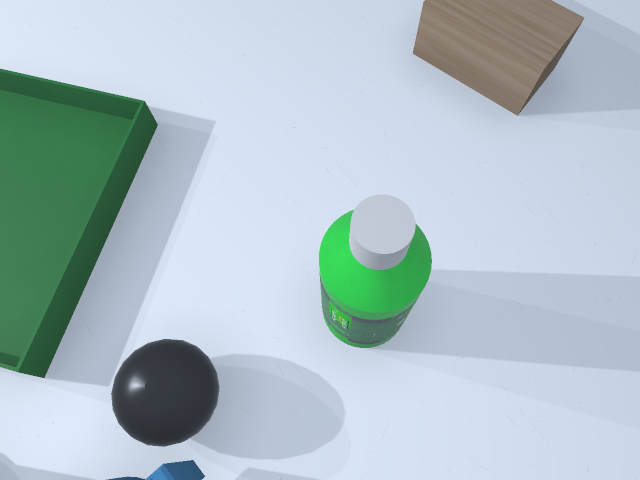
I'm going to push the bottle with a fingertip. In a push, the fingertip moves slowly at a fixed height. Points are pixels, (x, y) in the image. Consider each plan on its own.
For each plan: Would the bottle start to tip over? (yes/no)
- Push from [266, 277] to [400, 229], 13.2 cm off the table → yes
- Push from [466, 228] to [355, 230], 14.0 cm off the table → yes
